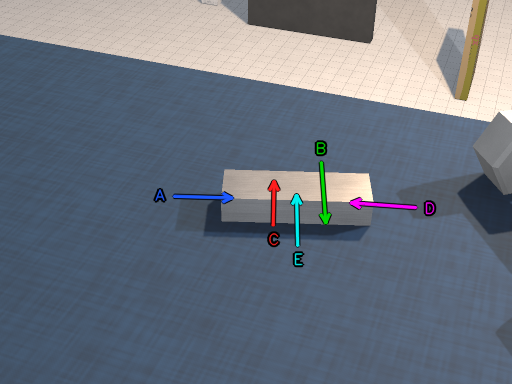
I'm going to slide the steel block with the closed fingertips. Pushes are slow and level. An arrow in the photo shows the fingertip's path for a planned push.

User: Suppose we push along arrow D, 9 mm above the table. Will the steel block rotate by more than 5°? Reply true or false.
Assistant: false
